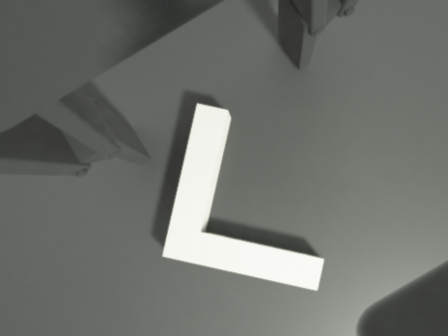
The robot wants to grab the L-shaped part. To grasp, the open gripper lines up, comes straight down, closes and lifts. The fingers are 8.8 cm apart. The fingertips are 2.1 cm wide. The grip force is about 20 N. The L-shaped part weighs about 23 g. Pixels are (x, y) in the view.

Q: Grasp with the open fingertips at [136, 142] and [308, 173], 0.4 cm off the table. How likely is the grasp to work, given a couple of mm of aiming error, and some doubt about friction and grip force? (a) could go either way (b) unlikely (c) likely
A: c
